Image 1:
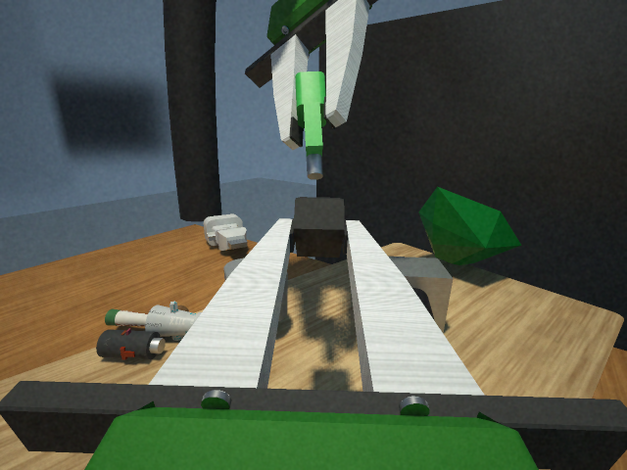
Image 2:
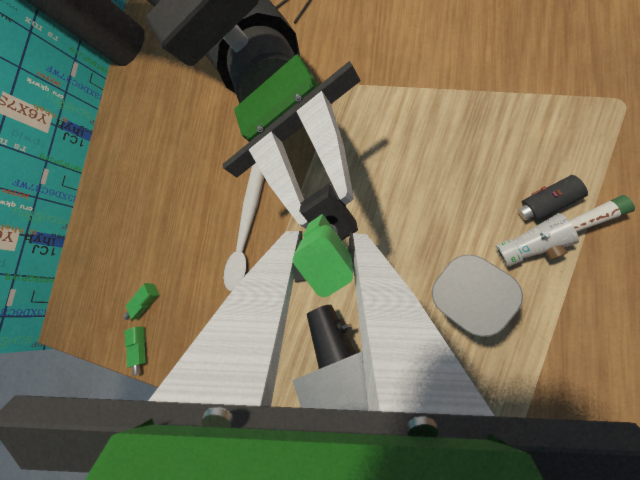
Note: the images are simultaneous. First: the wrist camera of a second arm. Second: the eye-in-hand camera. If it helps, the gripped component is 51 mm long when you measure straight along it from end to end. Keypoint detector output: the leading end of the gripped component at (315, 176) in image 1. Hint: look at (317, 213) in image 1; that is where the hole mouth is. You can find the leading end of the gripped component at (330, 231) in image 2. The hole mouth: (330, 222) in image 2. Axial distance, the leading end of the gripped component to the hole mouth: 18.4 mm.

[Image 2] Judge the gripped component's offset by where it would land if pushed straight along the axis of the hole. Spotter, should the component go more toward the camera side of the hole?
No

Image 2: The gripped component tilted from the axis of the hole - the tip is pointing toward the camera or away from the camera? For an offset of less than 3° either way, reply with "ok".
away

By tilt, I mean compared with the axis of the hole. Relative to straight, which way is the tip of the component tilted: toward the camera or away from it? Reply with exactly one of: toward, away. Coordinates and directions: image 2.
away
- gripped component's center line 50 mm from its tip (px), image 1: (310, 88)
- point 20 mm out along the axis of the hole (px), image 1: (318, 177)
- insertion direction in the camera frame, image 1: [-0.03, 0.90, -0.44]
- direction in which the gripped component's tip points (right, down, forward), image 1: [0.05, 0.96, -0.27]
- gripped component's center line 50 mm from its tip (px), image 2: (323, 266)
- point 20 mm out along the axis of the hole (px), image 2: (330, 239)
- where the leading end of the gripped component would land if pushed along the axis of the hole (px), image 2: (330, 217)
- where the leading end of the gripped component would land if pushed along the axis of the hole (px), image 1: (314, 209)
